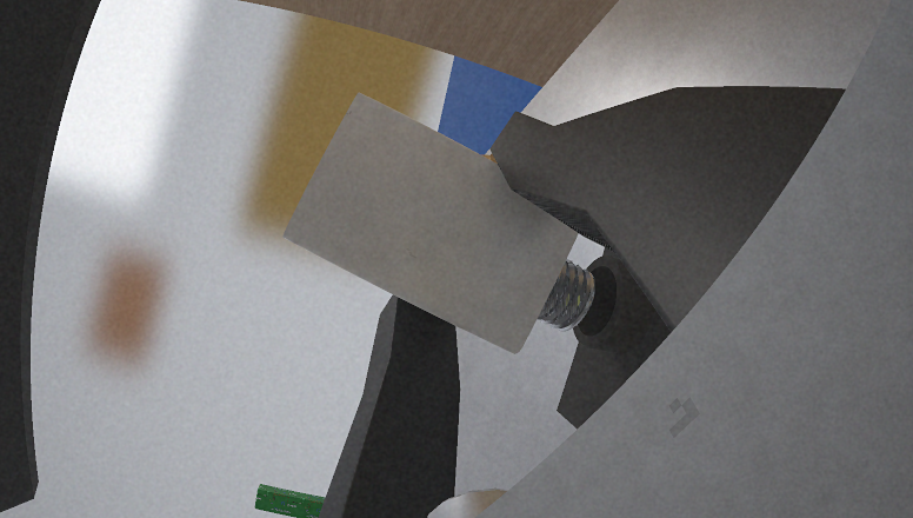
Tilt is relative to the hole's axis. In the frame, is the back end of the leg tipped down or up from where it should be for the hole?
up

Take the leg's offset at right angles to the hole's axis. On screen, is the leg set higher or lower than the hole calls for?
lower

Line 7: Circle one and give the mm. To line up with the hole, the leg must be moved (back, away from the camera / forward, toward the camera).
Back, away from the camera, 1 mm

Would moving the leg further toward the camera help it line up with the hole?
No

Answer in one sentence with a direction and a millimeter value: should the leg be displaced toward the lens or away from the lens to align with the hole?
It should be displaced 1 mm away from the lens.
